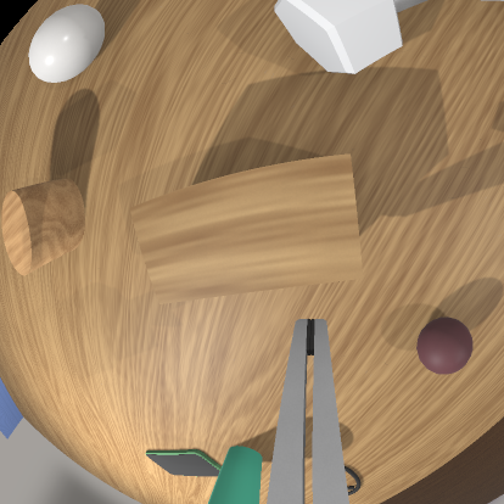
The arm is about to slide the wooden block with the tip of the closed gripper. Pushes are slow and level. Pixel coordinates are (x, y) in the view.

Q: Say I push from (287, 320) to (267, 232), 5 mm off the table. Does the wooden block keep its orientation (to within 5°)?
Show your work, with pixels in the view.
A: In the view, it goes mostly up.
The center of mass is at (252, 223). Projected to the push's height, it's at (263, 216).
The push's line passes through the center of mass.
Pushing up, through the center of mass, slides it with almost no turn.
Answer: Yes
